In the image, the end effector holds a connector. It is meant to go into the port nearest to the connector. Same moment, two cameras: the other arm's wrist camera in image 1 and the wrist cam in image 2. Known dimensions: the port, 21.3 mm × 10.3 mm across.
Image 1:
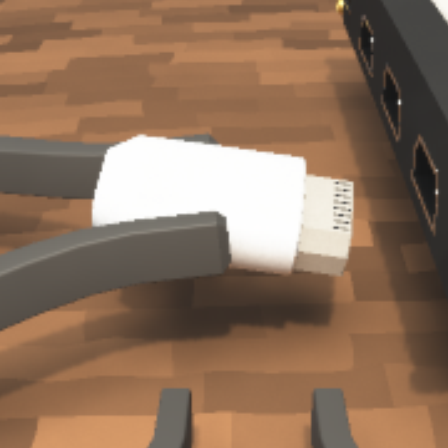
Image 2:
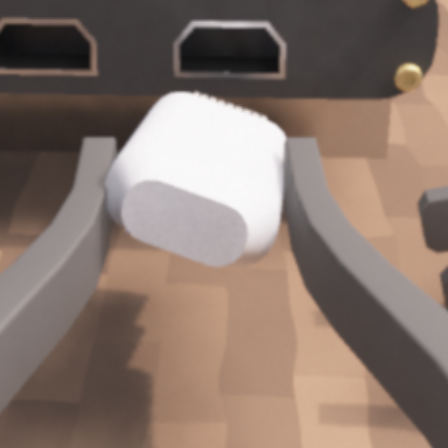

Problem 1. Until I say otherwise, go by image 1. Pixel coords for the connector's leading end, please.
(348, 223)
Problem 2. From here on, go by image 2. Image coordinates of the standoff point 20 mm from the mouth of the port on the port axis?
(228, 85)
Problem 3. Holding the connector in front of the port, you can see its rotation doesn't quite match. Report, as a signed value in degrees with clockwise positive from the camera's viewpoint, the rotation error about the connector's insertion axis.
+17 degrees
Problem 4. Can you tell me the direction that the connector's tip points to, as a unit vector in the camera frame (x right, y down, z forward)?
[0.14, -0.22, 0.97]
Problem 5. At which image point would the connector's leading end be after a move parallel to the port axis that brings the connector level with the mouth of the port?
(224, 97)
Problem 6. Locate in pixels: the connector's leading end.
(223, 126)
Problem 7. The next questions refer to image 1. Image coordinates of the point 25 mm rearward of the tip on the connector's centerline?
(229, 205)
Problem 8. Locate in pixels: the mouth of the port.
(425, 178)
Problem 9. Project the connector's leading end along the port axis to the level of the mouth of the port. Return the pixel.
(419, 221)
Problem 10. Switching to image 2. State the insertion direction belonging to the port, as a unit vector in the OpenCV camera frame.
[0.04, -0.36, 0.93]
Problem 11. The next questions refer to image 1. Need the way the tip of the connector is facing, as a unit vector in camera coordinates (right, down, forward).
[0.99, 0.14, 0.03]
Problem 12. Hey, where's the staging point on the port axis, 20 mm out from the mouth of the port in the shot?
(327, 180)
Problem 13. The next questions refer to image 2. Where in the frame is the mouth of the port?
(229, 50)
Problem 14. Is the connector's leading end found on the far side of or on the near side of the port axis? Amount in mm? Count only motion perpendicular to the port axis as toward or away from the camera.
far side, 11 mm
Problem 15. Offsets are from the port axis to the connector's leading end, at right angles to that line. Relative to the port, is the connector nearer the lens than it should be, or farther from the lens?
Farther
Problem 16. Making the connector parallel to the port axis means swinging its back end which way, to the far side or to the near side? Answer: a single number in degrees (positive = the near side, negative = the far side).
-8
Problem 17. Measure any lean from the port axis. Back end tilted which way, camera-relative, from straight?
Toward the camera.
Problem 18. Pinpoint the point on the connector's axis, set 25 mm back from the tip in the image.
(207, 165)
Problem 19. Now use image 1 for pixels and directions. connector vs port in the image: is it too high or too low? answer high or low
low
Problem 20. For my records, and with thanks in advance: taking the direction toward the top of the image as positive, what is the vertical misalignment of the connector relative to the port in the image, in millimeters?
-9 mm
